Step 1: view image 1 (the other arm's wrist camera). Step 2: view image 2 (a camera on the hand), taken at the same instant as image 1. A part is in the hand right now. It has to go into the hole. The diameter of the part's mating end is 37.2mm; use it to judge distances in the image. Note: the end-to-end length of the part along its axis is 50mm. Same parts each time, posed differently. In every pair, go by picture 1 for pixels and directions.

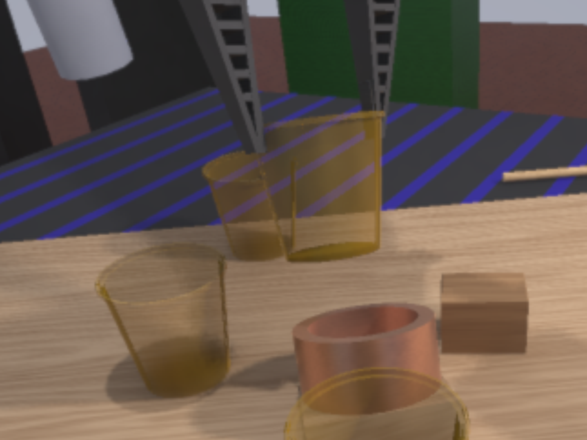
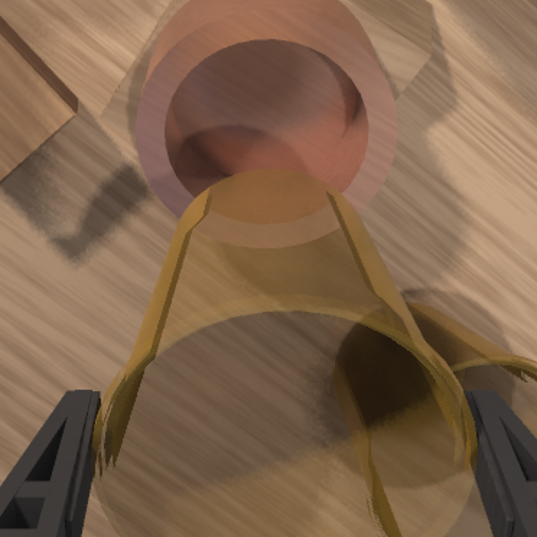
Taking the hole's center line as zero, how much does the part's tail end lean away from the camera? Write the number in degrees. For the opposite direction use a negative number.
-1
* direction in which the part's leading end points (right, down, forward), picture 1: [0.12, 0.96, 0.25]

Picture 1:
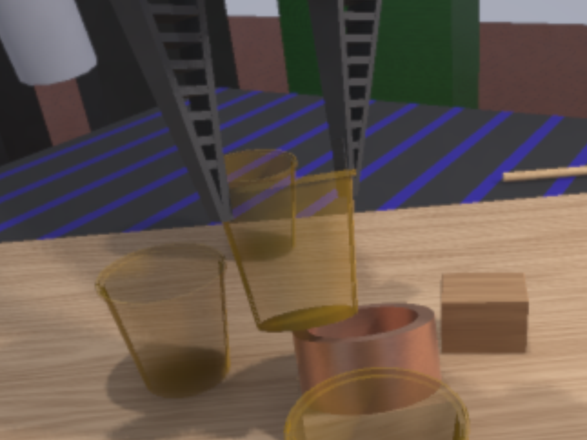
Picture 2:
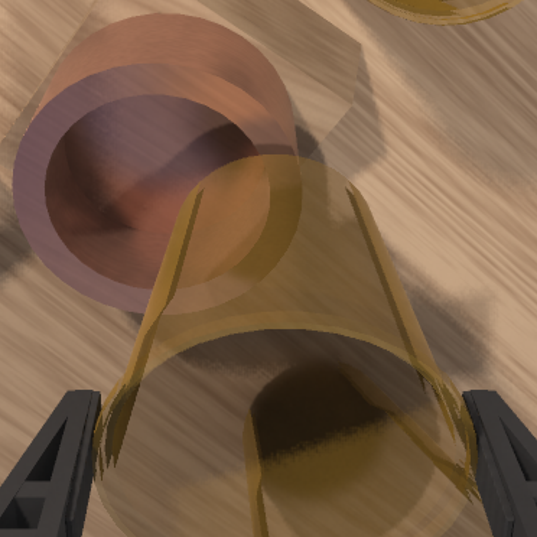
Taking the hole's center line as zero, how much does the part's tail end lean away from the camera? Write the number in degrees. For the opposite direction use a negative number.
3
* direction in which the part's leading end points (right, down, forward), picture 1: [0.15, 0.97, 0.20]

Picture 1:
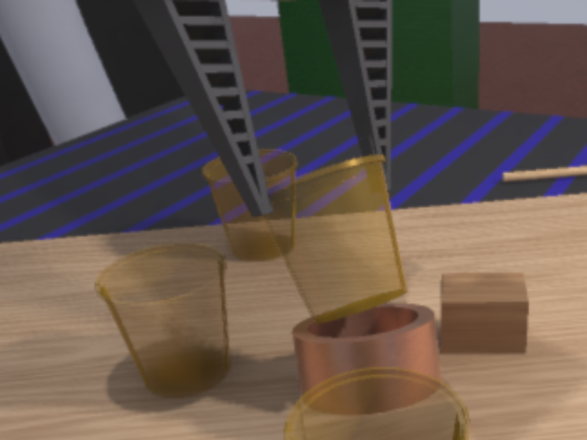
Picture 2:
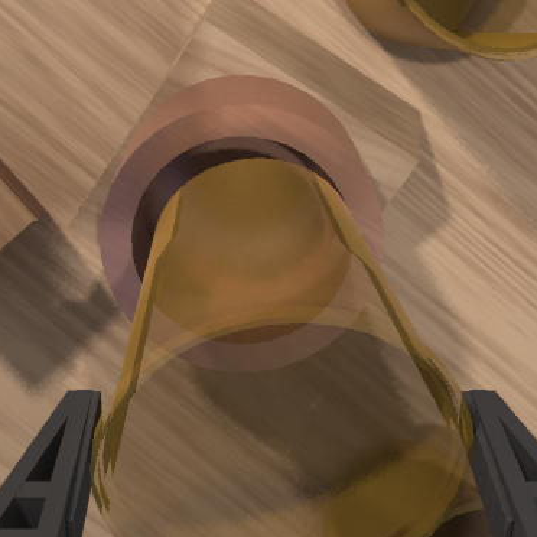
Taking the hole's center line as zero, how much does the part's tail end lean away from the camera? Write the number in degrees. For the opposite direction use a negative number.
8
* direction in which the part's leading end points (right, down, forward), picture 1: [0.32, 0.94, 0.11]

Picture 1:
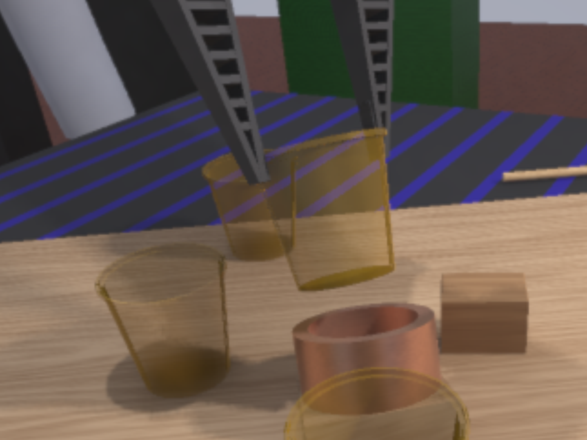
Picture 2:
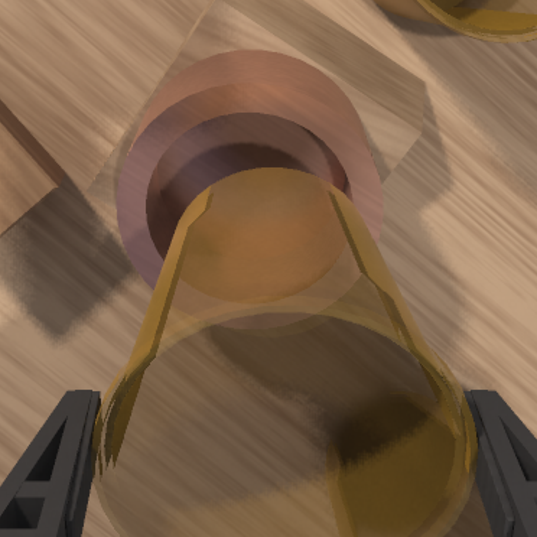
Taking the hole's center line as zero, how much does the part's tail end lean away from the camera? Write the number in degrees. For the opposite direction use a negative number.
3
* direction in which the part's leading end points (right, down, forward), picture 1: [0.21, 0.96, 0.19]

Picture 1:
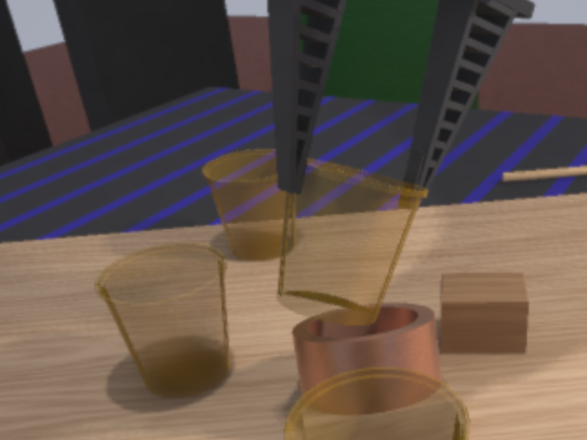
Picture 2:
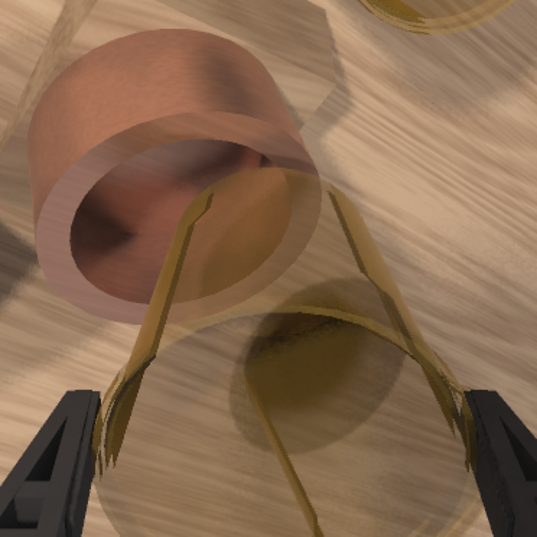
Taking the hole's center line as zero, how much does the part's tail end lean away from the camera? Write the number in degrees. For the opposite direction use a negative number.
-2
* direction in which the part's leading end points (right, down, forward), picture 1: [-0.23, 0.94, 0.25]

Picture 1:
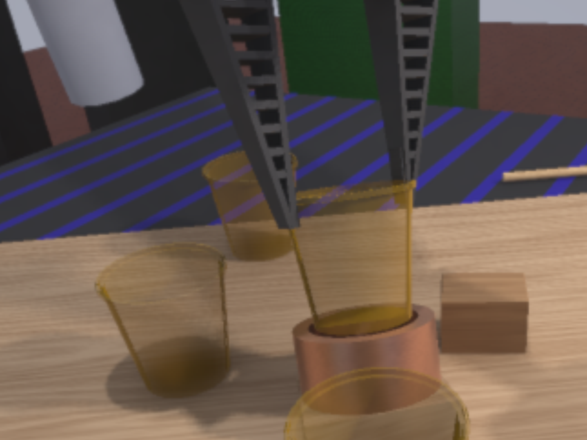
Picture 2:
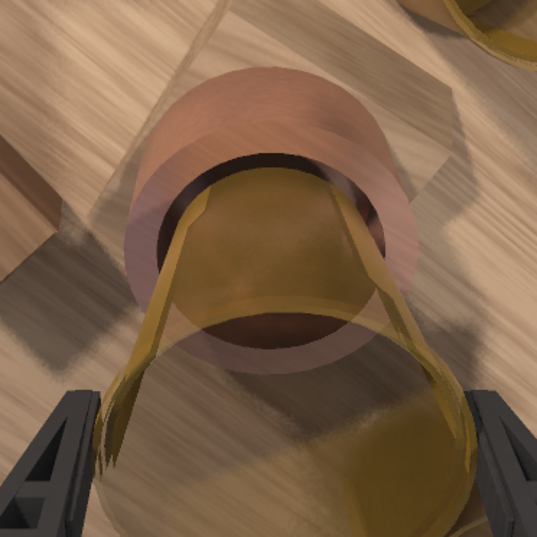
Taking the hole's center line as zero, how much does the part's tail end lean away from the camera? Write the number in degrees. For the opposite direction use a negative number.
0
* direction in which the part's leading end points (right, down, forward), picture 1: [0.12, 0.96, 0.24]
